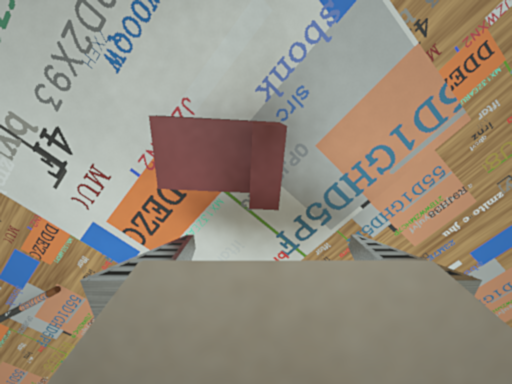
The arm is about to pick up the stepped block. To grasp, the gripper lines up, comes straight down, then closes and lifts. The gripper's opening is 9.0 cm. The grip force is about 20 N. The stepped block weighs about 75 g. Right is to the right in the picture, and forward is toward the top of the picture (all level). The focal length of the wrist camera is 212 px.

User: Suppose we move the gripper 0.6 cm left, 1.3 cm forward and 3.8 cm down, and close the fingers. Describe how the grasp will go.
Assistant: It's held firmly, and lifts cleanly.

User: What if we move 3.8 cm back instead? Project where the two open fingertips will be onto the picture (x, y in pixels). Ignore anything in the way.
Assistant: [201, 291] and [340, 291]

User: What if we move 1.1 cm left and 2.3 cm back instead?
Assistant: [181, 272] and [326, 272]
